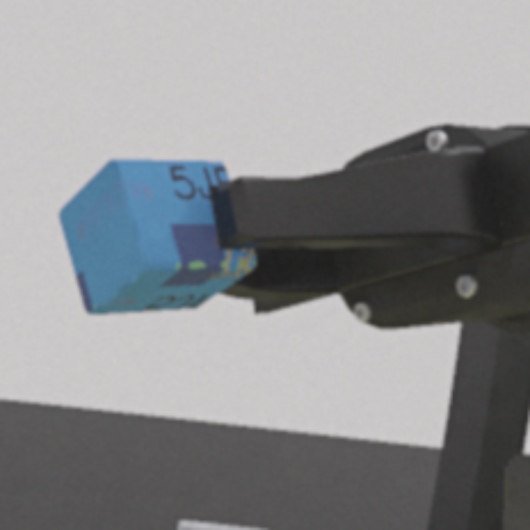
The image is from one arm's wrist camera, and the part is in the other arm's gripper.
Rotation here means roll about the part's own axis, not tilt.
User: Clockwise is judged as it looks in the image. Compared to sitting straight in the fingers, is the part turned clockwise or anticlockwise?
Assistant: anticlockwise
